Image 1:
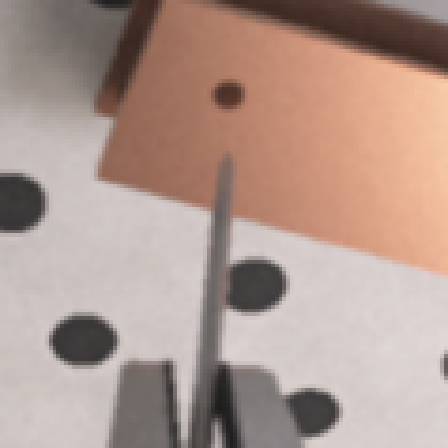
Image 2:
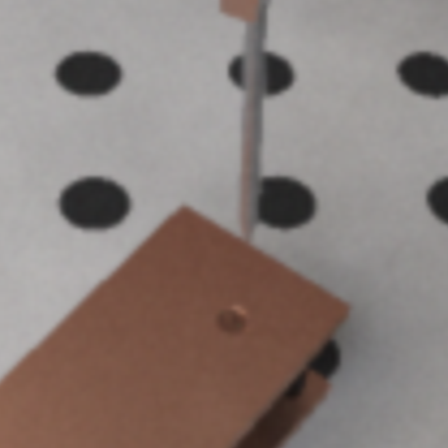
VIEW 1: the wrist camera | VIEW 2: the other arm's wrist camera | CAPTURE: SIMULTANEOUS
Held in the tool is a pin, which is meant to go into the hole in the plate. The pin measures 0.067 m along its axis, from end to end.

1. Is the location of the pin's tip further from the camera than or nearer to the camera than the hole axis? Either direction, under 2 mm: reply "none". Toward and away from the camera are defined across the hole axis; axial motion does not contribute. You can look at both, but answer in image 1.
none
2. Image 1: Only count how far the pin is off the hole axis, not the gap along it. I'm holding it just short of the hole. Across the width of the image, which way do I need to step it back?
To the right.
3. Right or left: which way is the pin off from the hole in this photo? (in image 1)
It's off to the left.
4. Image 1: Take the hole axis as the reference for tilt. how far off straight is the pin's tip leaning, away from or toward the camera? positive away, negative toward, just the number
-4.1°
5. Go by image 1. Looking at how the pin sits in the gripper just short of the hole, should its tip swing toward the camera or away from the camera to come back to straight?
Its tip should swing 4.1° away from the camera.
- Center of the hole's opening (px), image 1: (228, 95)
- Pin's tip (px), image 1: (228, 152)
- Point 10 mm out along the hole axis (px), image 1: (234, 125)
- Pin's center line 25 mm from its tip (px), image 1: (217, 261)
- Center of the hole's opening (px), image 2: (233, 320)
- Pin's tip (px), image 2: (247, 242)
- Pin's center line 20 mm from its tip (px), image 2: (251, 141)
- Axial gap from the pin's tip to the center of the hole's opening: 18.3 mm
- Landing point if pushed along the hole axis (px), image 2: (236, 312)
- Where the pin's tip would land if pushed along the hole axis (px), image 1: (217, 95)
